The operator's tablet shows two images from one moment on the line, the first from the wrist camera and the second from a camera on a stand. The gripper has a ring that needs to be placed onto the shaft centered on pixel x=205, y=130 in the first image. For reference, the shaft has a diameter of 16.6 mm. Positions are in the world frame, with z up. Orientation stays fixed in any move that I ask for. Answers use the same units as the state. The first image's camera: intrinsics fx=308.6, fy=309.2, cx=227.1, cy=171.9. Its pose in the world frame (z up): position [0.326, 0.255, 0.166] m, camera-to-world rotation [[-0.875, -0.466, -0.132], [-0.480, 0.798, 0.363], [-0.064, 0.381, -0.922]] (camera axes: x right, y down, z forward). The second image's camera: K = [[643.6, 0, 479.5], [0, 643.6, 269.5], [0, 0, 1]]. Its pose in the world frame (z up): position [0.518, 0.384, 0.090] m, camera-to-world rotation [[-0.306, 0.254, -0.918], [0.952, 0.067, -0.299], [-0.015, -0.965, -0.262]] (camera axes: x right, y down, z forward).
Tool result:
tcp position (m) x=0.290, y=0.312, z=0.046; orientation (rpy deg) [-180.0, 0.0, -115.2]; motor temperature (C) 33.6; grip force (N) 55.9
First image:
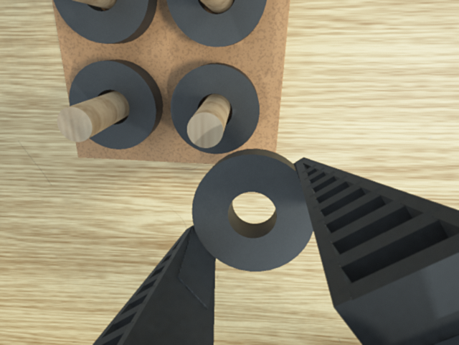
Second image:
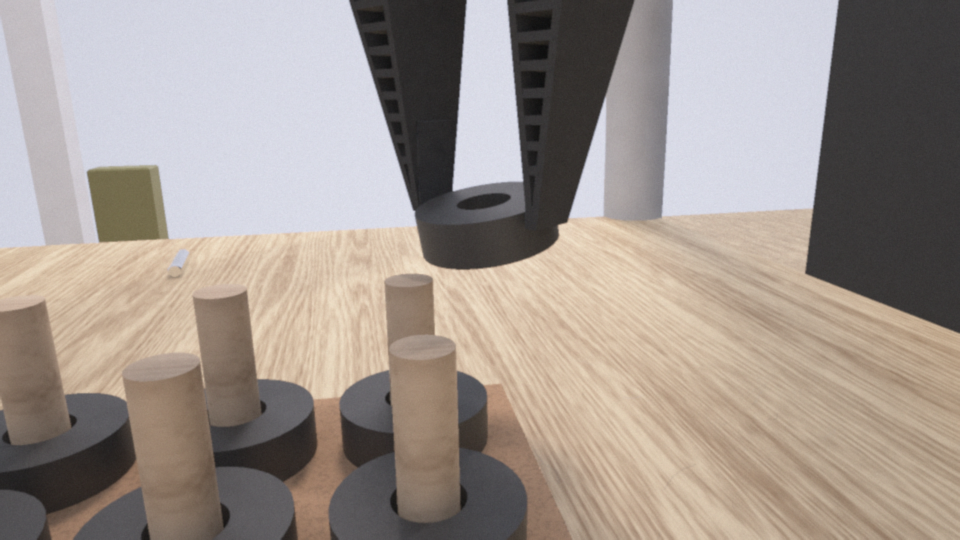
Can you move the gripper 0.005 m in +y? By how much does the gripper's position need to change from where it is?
x=0.000, y=0.005, z=0.000
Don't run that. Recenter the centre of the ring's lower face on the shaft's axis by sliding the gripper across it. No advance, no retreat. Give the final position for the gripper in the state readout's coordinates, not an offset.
x=0.327, y=0.294, z=0.046
